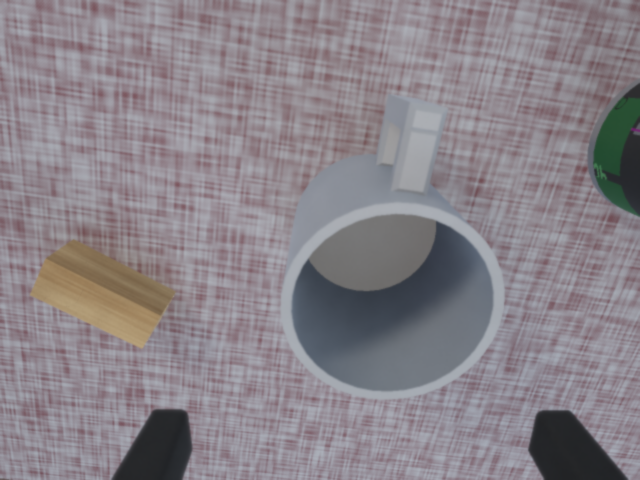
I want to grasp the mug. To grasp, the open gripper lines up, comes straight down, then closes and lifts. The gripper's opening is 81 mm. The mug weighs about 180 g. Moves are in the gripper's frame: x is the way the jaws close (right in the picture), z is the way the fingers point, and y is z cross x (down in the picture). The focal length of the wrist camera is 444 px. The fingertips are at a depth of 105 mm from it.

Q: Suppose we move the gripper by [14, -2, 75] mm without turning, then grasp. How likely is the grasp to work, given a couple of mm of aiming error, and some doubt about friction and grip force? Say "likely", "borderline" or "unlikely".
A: likely

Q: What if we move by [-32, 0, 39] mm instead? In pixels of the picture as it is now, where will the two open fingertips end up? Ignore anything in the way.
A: [123, 337] and [376, 338]

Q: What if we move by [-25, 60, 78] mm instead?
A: [196, 402] and [375, 403]

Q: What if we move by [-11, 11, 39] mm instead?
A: [192, 367] and [440, 367]

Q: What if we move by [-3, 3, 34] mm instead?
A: [213, 354] and [472, 354]

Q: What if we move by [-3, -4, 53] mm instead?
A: [221, 306] and [456, 307]

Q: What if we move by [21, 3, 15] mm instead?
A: [284, 399] and [584, 399]
